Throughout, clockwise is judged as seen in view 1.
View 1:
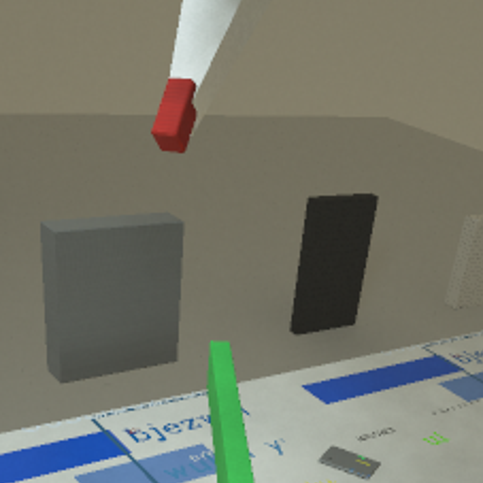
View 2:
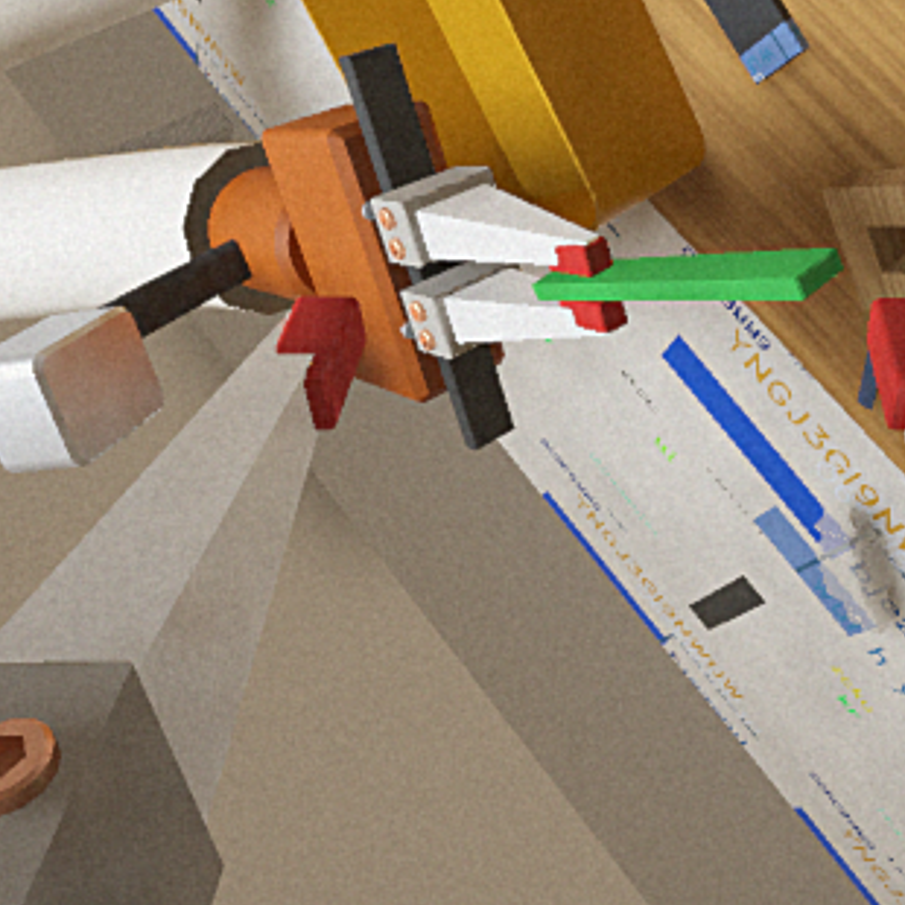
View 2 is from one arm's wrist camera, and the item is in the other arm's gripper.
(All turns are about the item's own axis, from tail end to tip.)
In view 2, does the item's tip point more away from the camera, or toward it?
Toward
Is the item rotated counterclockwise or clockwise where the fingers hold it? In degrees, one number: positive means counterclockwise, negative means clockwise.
-7
